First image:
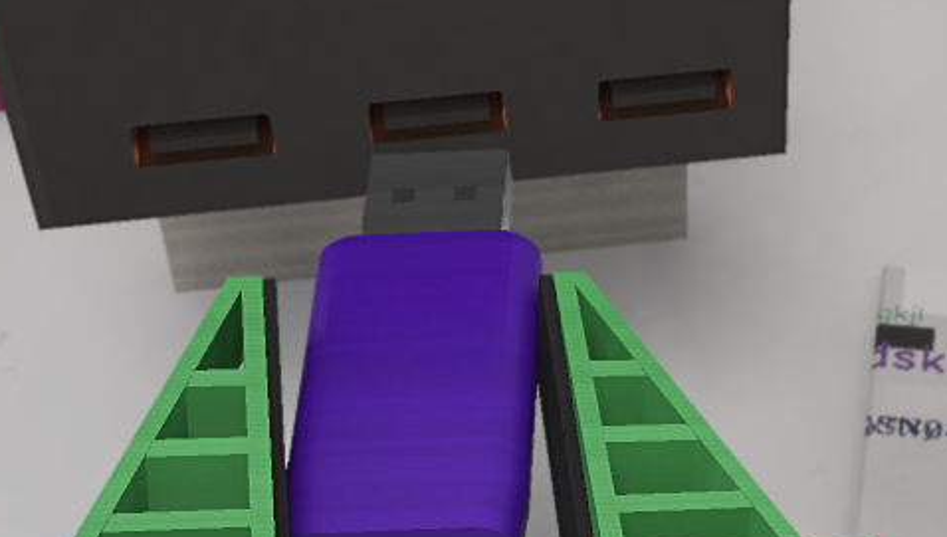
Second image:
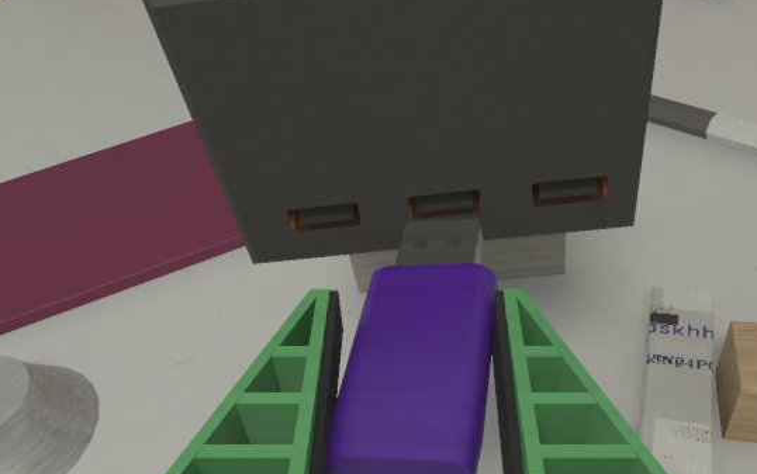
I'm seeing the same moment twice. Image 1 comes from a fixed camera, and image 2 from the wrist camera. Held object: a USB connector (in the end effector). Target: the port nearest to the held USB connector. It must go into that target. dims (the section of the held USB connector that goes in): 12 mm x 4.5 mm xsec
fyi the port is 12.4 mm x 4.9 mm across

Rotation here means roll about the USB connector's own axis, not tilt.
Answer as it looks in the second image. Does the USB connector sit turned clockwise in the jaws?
no
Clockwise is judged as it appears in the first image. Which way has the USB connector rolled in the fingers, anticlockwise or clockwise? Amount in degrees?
anticlockwise, 11°
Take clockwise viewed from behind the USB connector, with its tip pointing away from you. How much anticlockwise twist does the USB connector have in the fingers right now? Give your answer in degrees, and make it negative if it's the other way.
11
